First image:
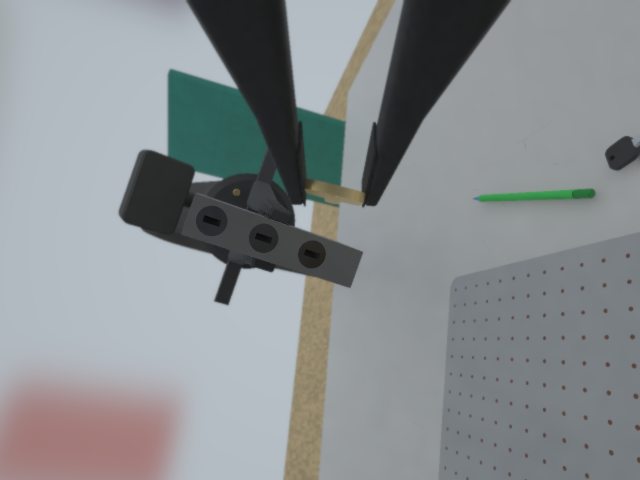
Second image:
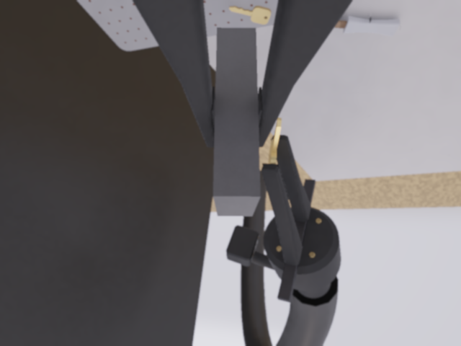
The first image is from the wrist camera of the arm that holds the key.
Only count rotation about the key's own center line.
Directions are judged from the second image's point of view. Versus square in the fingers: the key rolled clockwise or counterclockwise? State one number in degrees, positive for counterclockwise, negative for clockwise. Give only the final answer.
+13

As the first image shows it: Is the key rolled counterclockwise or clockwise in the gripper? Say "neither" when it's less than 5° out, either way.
clockwise
